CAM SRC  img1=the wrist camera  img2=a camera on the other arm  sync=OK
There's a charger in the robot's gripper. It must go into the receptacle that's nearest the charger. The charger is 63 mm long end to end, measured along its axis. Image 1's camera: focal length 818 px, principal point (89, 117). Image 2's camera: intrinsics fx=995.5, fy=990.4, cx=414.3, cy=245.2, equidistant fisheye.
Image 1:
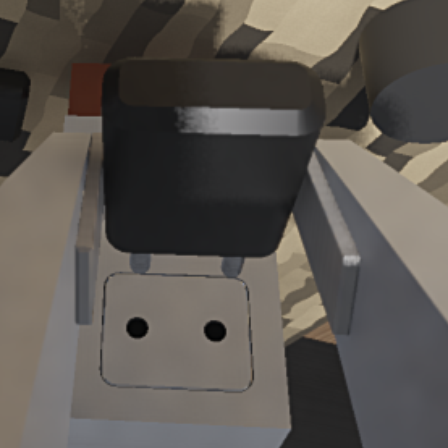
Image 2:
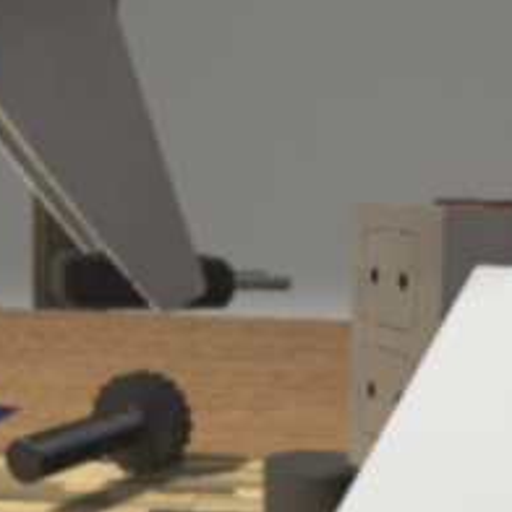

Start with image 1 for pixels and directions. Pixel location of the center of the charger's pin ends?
(185, 267)
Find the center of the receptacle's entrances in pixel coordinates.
(176, 329)
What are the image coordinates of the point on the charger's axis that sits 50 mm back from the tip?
(206, 134)
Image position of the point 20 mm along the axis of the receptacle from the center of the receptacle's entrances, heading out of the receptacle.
(180, 296)
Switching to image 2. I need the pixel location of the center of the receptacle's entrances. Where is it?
(388, 278)
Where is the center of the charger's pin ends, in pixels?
(277, 280)
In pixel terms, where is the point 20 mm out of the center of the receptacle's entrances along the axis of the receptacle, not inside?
(327, 279)
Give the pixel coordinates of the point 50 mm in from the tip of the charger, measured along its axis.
(105, 280)
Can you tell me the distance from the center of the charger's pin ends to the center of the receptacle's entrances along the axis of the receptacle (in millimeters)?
35 mm
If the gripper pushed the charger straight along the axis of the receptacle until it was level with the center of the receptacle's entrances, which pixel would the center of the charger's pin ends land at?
(388, 278)
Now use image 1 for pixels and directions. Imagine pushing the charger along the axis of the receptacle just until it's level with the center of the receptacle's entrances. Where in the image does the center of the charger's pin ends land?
(176, 329)
